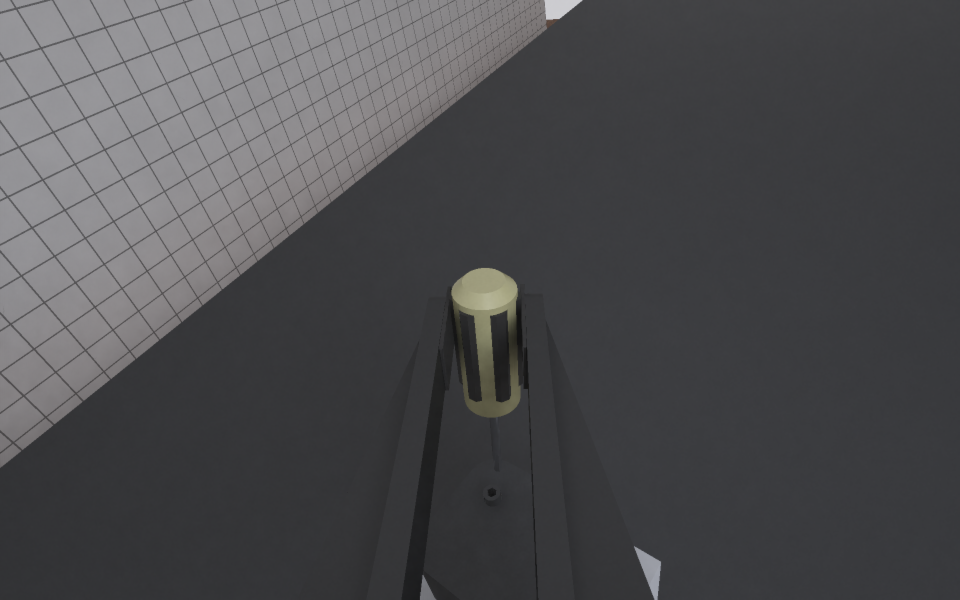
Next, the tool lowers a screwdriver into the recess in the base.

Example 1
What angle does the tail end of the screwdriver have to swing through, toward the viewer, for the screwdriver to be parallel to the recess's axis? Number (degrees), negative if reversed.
0

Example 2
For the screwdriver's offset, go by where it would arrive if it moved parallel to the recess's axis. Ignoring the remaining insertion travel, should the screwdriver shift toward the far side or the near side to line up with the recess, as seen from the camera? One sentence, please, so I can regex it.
It should shift toward the near side.

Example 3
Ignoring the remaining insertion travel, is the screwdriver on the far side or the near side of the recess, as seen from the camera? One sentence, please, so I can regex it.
It is on the far side.

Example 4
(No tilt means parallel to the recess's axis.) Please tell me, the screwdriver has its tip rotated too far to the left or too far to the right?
Too far to the left.
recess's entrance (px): (491, 492)
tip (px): (498, 468)
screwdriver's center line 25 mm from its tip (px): (494, 422)
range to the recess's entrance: 19.6 cm
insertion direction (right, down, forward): [0.16, 0.77, 0.62]
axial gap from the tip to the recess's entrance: 0.9 mm
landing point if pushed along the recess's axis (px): (498, 470)
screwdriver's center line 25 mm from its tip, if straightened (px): (487, 424)
